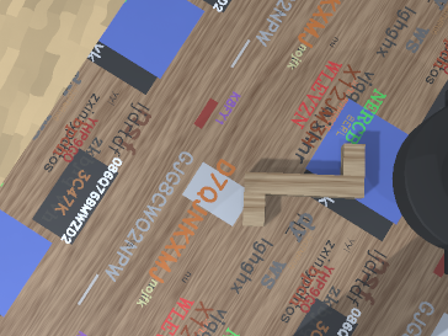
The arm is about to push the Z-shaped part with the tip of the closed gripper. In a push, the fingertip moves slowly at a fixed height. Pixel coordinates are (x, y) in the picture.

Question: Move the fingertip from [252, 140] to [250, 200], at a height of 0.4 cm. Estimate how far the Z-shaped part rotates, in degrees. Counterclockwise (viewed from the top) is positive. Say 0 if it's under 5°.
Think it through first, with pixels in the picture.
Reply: In the picture, it goes mostly down.
The center of mass is at [303, 185].
The push's line passes left of the center of mass.
Pushing down, left of the center of mass, turns it counterclockwise.
Answer: 25
